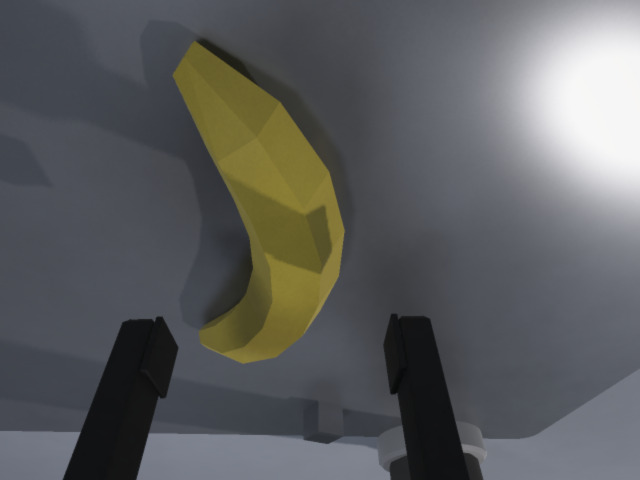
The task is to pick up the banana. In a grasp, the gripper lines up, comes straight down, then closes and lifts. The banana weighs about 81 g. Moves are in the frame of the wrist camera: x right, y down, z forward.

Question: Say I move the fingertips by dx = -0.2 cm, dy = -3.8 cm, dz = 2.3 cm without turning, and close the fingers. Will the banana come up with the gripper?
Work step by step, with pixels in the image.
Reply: Open fingertips: (191, 209) and (370, 208)
Their height above the table: 0.5 cm
Way in: clear.
The fingers overlap it by 2.3 cm from their tips.
Width at the pads: 3.5 cm
Once gripped, the pads press on it about 5° from head-on.
Weight: about 81 g
Center of mass: (272, 267), 2.3 cm horizontally from the middle of where it's gripped
The pads can hold that.
Answer: Yes
